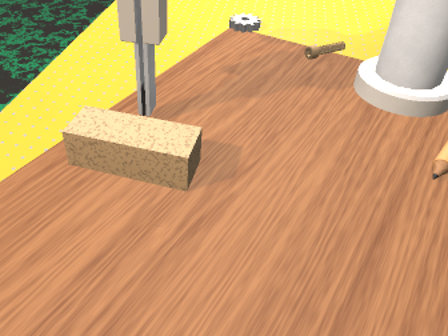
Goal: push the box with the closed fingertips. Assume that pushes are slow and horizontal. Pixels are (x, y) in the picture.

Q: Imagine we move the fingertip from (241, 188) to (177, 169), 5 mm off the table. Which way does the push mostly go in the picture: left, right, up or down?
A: left

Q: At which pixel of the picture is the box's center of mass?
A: (133, 146)

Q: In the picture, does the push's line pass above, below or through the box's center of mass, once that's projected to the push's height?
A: Through it

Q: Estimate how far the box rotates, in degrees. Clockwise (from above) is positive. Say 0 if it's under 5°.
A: 0
